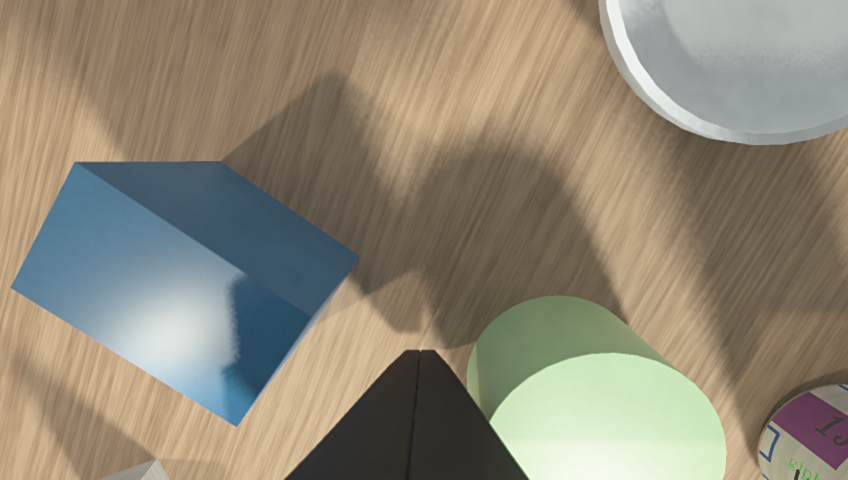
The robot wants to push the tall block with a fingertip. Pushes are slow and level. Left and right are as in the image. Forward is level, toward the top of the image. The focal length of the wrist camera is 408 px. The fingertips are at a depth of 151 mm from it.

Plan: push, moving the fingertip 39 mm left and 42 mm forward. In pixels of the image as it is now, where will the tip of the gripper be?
(308, 244)

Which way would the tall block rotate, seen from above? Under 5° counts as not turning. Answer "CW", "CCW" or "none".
CCW
